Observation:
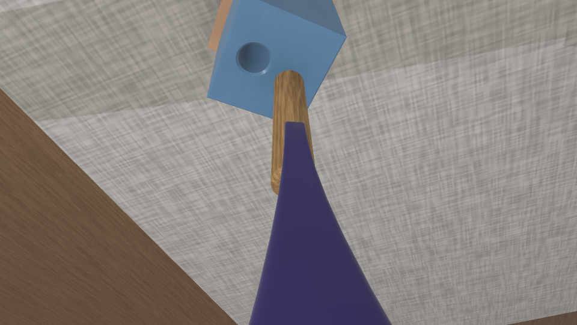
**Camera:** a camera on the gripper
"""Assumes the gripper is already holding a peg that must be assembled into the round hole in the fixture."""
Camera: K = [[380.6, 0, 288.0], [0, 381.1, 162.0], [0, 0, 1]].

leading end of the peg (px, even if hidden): (289, 83)
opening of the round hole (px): (254, 59)
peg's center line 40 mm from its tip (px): (290, 117)
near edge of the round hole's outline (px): (253, 44)
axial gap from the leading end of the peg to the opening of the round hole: 2.9 mm
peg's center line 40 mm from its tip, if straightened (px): (293, 127)
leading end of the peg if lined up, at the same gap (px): (253, 62)
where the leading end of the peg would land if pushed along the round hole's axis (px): (288, 80)

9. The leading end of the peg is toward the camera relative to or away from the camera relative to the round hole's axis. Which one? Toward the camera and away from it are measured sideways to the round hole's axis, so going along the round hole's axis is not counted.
away

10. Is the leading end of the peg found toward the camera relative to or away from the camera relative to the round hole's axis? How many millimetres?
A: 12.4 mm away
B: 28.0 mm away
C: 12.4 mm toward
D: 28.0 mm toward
A

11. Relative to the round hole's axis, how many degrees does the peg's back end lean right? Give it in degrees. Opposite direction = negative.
-1.6

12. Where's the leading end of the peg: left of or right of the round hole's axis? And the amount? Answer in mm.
right, 18.1 mm

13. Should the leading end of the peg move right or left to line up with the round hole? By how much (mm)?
left, 18.1 mm

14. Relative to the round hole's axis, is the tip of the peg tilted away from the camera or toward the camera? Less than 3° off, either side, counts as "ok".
away

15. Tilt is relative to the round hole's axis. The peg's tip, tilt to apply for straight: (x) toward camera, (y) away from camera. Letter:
x
